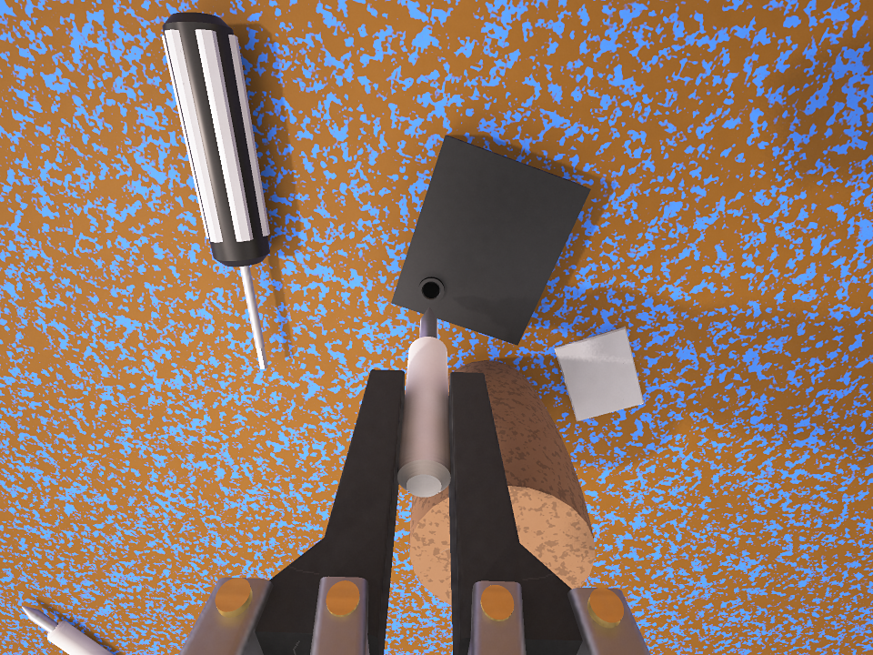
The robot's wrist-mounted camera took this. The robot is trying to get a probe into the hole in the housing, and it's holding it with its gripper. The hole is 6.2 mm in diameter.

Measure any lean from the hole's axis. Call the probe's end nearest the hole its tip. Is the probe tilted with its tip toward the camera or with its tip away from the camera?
It's tilted 9° with its tip toward the camera.
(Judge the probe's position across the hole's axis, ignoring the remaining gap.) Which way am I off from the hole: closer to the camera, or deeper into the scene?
Deeper into the scene.
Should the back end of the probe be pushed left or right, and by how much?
Left, 4°
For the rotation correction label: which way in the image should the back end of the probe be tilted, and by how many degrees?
Left, 4°
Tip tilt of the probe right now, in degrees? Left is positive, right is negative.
+4°
